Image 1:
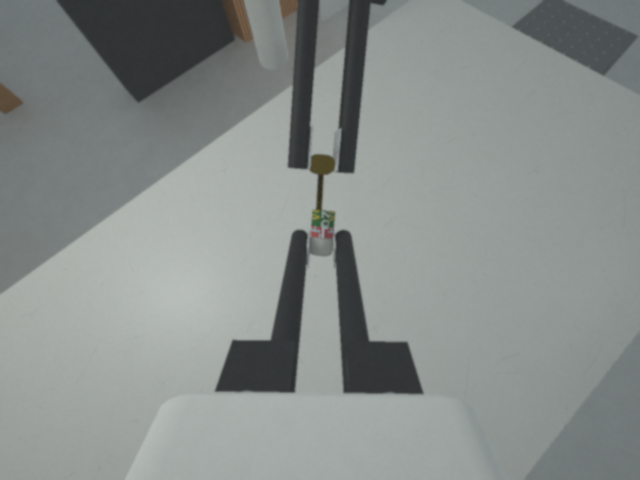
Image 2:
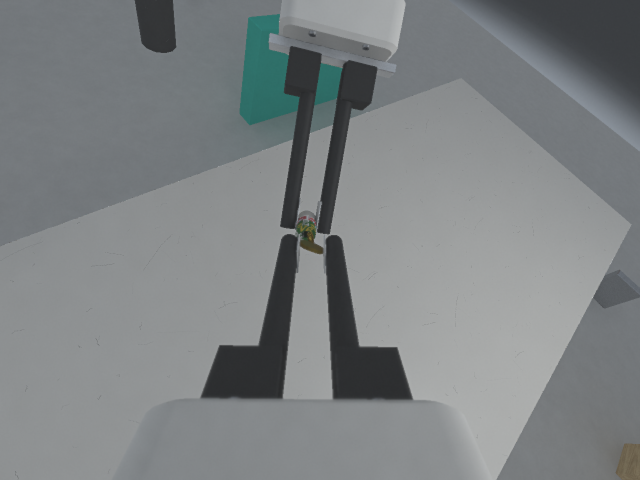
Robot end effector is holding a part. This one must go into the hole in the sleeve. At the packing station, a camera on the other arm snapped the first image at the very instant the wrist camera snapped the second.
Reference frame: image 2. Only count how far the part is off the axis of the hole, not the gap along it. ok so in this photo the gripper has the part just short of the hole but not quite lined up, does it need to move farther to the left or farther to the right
farther to the left
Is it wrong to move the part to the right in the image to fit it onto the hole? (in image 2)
Yes
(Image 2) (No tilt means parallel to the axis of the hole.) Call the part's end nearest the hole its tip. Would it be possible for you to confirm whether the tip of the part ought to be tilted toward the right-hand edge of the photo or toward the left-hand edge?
It ought to be tilted toward the right-hand edge.
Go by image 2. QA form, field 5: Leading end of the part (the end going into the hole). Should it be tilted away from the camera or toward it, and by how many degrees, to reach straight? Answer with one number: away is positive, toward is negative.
-10.4°
